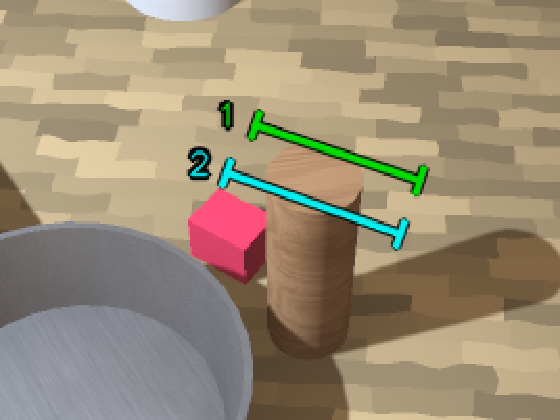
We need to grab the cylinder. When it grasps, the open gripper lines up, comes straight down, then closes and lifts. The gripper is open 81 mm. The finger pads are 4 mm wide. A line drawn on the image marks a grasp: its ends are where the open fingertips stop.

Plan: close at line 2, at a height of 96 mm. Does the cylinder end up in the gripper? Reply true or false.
true
